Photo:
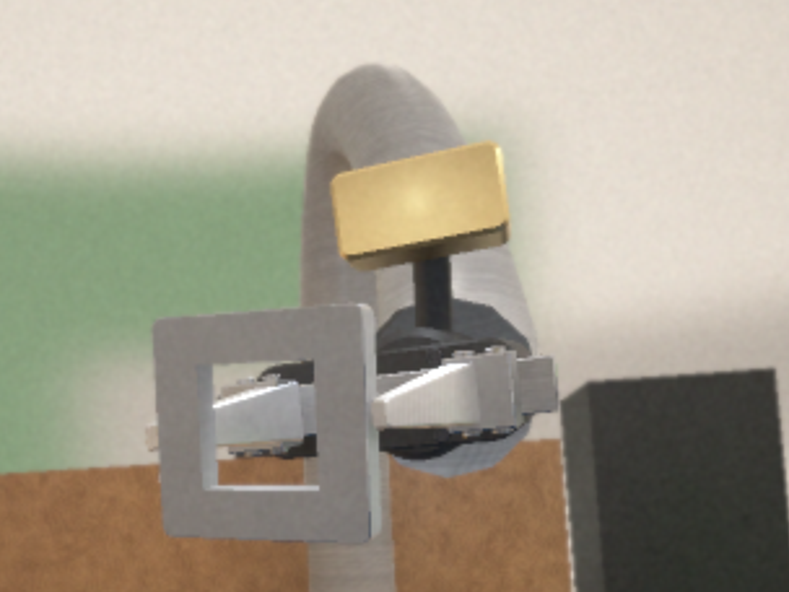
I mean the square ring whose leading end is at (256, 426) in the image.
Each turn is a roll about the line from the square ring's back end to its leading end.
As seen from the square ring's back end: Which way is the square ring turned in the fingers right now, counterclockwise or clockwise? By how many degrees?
Counterclockwise, 4.3°
